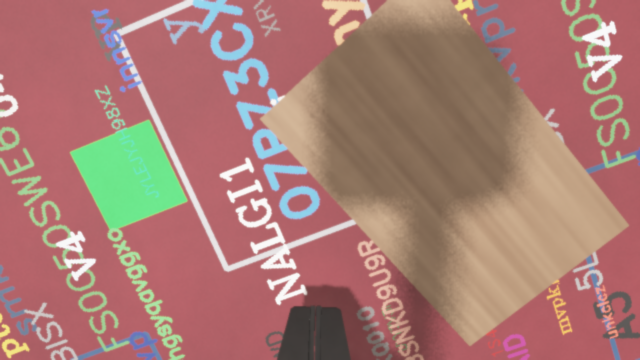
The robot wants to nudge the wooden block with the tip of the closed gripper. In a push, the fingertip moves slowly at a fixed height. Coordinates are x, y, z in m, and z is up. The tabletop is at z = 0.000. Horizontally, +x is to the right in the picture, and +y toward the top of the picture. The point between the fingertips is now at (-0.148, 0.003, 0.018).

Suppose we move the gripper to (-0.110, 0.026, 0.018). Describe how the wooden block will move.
It slides, and turns counterclockwise by about 20° (seen from above).

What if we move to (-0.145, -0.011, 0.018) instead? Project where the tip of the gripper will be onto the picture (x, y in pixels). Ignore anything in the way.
(322, 352)

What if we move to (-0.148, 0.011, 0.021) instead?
(315, 291)

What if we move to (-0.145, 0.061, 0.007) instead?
(324, 123)
